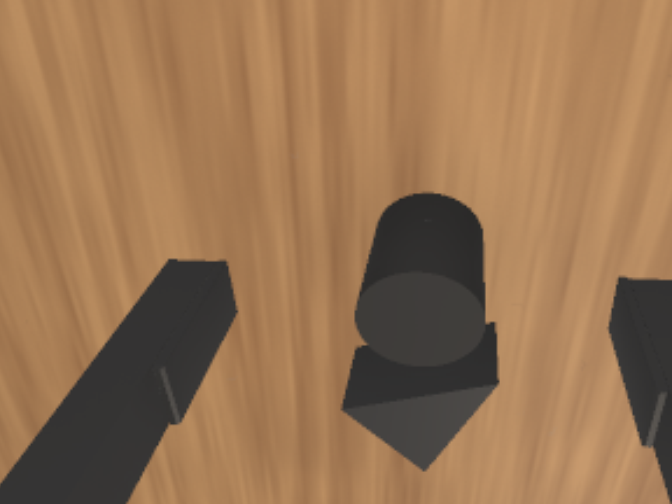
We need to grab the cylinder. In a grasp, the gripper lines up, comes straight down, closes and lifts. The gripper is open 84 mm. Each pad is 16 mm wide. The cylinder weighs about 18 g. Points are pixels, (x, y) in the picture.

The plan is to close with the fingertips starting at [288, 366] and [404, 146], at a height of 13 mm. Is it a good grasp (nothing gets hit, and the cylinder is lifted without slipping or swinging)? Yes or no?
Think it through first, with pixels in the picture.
Way in: clear.
The fingers overlap it by 15 mm from their tips.
They only catch its edge, so the first finger pushes it aside.
Answer: No
